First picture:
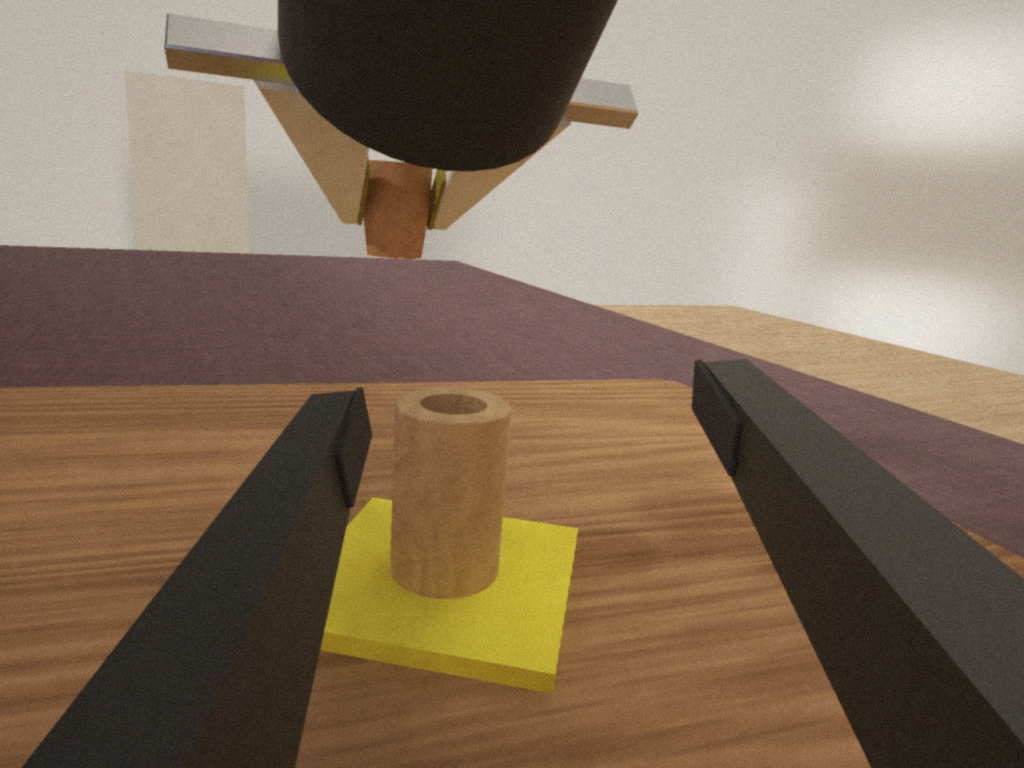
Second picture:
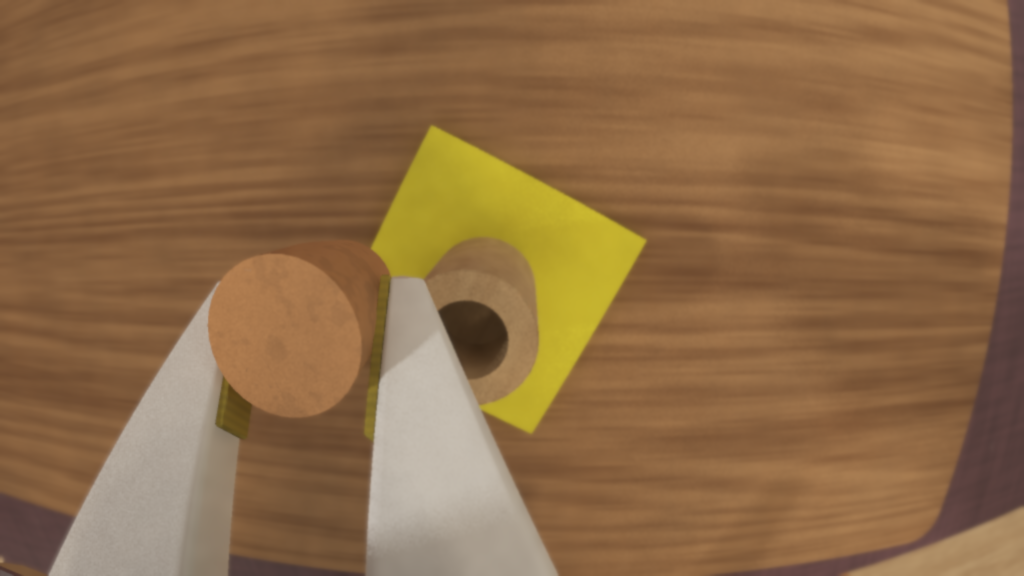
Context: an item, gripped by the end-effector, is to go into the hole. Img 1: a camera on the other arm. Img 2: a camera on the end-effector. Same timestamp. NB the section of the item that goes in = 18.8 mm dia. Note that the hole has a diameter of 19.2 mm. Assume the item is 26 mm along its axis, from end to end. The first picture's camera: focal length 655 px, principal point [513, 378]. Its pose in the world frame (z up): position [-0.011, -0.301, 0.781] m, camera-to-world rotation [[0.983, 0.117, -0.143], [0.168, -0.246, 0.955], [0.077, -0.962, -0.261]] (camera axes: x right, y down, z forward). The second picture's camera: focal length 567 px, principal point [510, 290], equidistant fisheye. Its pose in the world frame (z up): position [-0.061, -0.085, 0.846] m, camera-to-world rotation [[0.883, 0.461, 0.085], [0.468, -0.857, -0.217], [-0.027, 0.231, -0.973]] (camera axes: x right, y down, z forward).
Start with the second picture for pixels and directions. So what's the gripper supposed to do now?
Move the item 14.9 mm right and 21.2 mm toward the bottom of the picture. Then push it straight in.
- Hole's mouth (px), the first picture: [453, 403]
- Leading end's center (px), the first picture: [394, 255]
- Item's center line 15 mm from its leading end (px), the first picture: [396, 202]
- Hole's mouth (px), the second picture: [466, 340]
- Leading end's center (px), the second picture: [345, 289]
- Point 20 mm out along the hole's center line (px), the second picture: [456, 373]
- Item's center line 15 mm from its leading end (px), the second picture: [312, 314]
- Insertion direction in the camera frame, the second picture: [0.03, -0.23, 0.97]
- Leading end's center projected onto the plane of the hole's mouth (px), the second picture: [398, 249]
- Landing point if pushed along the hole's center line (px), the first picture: [390, 383]

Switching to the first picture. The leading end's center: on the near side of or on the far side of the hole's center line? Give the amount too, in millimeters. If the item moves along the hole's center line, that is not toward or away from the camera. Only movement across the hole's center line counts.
Far side, 18.0 mm

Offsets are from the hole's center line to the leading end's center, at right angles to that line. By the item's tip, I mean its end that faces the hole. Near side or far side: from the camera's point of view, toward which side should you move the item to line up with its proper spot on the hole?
Near side
